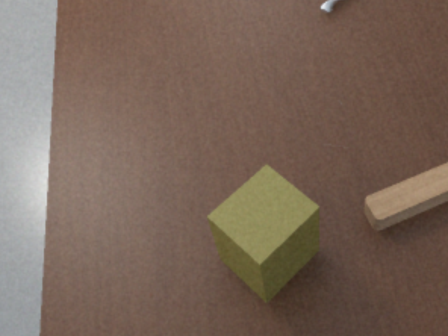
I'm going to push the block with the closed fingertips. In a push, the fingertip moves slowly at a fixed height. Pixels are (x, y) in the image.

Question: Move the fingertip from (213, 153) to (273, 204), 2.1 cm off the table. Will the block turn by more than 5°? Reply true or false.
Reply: true
